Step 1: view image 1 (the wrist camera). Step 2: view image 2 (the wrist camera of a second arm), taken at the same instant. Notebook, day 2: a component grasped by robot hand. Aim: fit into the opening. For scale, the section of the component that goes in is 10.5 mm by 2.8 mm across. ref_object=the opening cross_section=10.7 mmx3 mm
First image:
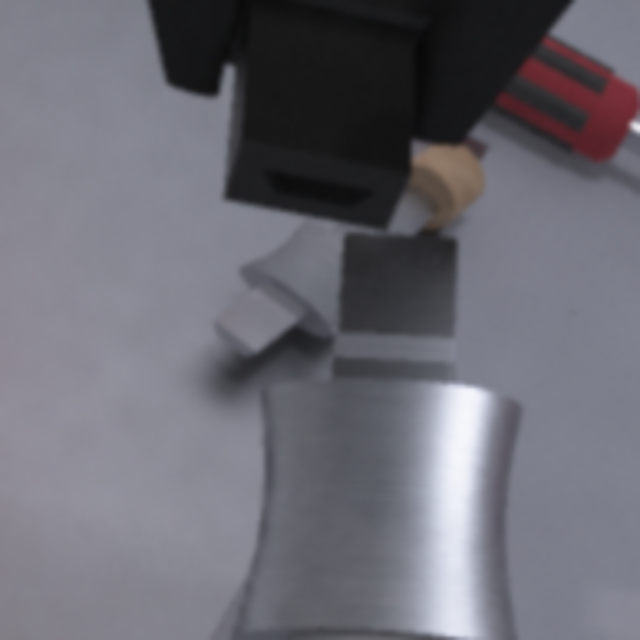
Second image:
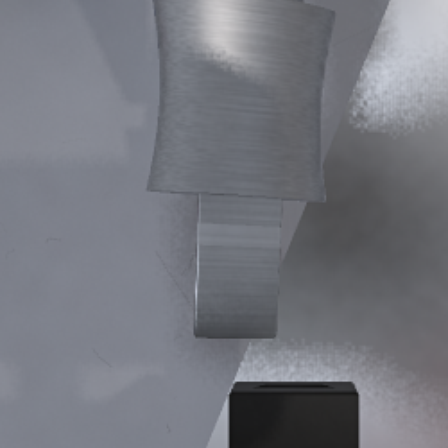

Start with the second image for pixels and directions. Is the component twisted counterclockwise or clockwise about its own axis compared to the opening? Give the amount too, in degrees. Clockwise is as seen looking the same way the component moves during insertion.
counterclockwise, 16°
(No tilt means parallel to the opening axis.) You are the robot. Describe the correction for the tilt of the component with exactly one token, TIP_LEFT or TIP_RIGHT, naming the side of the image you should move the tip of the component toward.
TIP_RIGHT
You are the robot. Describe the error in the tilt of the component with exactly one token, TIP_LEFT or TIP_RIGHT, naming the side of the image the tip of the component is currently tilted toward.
TIP_LEFT
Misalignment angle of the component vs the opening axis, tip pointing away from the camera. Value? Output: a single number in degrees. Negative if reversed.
1
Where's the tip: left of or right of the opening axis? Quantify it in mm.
left, 7.7 mm
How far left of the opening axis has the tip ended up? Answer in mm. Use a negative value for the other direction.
7.7
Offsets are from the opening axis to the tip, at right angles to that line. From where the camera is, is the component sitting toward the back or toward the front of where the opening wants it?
front
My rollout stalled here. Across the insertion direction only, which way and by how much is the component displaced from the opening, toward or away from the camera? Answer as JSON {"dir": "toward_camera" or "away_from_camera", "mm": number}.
{"dir": "toward_camera", "mm": 2.5}
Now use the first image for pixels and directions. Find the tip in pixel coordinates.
[401, 244]
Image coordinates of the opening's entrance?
[316, 190]
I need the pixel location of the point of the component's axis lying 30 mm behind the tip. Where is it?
[382, 531]
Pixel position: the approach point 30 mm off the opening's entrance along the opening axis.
[302, 467]
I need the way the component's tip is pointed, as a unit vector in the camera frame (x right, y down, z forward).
[0.07, -0.86, 0.51]
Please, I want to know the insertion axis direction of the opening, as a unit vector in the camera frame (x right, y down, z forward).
[0.03, -0.88, 0.48]
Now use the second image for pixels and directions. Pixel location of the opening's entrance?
[293, 386]
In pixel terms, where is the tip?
[233, 337]
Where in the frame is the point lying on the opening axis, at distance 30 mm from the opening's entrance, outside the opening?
[293, 151]
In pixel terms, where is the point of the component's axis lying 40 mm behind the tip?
[246, 4]
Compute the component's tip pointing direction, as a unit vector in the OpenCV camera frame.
[-0.05, 0.99, 0.13]
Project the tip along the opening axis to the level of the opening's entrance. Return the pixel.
[234, 390]
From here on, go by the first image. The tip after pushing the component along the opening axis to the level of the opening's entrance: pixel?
[402, 186]
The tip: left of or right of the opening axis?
right
